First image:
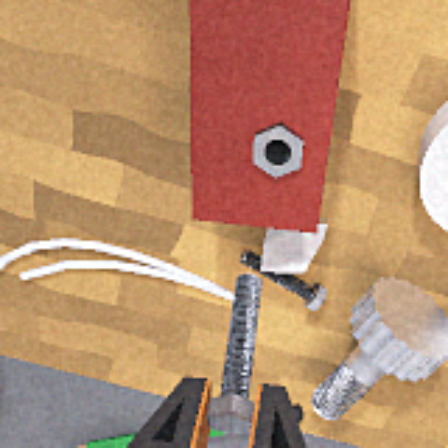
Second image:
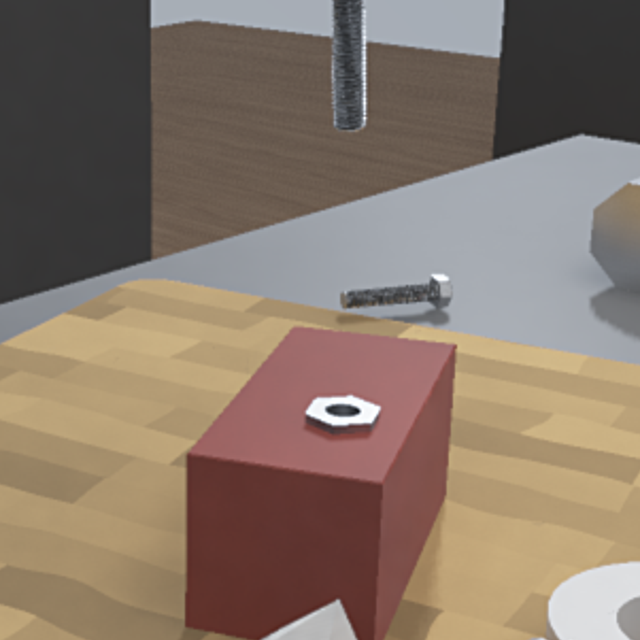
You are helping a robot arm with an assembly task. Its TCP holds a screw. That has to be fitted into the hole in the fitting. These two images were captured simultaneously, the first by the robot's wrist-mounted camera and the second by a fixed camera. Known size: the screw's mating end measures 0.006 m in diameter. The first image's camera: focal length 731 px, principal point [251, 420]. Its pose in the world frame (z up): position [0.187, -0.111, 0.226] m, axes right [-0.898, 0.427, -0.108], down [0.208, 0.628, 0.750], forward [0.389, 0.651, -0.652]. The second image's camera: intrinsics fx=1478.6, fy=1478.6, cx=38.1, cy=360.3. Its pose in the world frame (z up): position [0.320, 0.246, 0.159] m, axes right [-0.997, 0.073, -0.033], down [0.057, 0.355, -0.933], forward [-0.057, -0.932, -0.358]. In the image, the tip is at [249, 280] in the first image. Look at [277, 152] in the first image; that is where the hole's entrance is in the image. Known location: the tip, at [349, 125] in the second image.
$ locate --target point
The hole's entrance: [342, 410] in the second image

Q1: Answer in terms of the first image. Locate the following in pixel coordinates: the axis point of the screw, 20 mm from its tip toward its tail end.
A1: [239, 359]
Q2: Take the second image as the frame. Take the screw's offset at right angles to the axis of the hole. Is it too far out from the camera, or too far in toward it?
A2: Too far out from the camera, 1.6 mm.
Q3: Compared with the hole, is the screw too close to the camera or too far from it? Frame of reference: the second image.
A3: Too far
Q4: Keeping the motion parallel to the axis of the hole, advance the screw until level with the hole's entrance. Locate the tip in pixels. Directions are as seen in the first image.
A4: [272, 147]
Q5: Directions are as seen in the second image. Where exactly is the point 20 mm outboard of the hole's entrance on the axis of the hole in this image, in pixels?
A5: [347, 316]
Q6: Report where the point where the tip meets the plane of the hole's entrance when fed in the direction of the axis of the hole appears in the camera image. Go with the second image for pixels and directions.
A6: [337, 407]
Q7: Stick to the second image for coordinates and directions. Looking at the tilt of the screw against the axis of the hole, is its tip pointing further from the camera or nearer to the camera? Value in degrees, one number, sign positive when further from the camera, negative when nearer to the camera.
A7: +15
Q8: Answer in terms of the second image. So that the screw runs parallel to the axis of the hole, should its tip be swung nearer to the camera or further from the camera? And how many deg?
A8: nearer, 15 degrees
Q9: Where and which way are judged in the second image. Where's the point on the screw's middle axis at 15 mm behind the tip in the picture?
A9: [348, 52]
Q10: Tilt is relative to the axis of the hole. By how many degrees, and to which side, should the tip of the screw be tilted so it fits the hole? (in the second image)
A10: 3° to the left
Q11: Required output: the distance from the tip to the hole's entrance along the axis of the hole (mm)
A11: 57.7 mm
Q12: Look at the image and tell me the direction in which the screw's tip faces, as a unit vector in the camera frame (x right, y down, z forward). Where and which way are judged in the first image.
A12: [0.10, -0.90, 0.43]
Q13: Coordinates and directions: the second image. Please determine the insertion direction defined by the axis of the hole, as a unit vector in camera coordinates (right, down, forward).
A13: [0.03, 0.93, 0.36]
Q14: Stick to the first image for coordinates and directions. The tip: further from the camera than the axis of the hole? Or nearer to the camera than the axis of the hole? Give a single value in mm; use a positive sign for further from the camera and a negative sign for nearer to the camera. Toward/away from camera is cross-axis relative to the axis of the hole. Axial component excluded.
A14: -1.2
